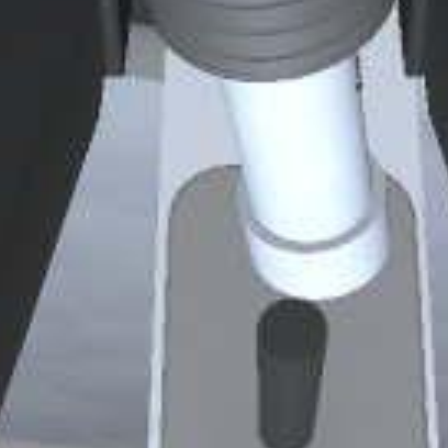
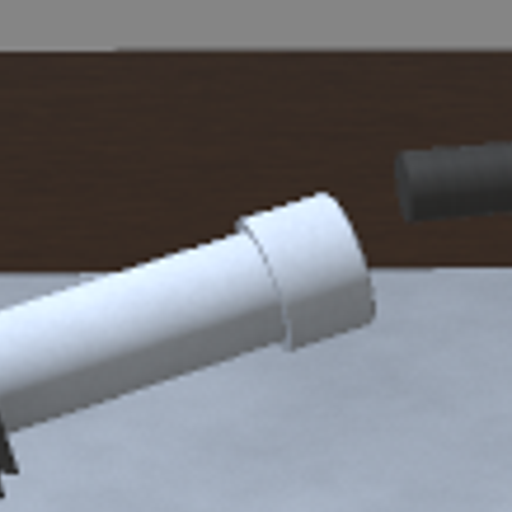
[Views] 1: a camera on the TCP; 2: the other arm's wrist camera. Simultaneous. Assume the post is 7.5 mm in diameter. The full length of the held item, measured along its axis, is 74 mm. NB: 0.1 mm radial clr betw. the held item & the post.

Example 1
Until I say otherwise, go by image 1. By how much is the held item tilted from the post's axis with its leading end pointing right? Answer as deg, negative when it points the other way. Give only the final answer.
+7.9

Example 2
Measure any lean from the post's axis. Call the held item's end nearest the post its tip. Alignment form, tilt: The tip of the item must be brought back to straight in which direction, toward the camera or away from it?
The tip must be brought back 9.4° away from the camera.

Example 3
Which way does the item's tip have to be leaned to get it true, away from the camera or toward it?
Away

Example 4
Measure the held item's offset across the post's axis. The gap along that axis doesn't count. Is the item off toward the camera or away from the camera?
away from the camera

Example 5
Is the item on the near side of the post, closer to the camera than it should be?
No
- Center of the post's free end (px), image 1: (292, 329)
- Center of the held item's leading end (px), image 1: (320, 240)
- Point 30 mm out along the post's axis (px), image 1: (298, 233)
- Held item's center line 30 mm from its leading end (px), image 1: (288, 72)
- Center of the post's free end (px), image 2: (403, 187)
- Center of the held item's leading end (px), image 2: (348, 259)
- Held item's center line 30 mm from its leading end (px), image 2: (89, 344)
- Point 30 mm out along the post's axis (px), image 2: (123, 213)
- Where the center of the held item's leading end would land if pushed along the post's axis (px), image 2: (402, 253)
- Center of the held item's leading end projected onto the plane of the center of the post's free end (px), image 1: (318, 259)

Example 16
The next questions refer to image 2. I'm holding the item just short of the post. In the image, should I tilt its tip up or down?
Down
